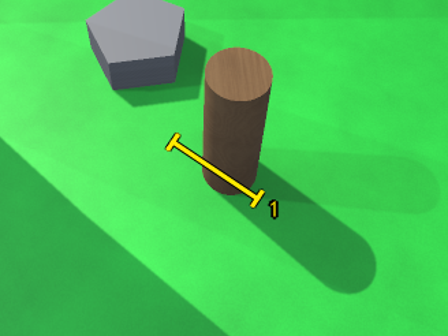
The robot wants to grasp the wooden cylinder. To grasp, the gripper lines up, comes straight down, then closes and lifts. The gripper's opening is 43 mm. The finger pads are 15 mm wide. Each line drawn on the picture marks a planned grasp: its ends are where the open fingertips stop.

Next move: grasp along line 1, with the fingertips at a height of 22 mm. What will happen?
It's held firmly, and lifts cleanly.
